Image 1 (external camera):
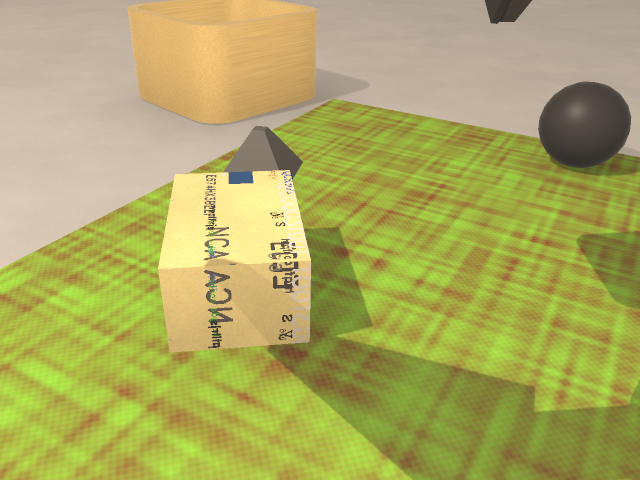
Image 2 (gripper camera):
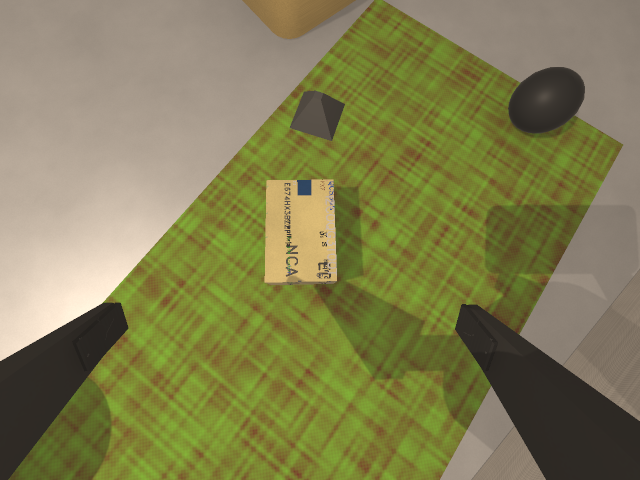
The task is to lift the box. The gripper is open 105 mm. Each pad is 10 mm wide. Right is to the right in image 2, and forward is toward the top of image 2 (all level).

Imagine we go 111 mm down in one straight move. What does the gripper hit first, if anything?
The table
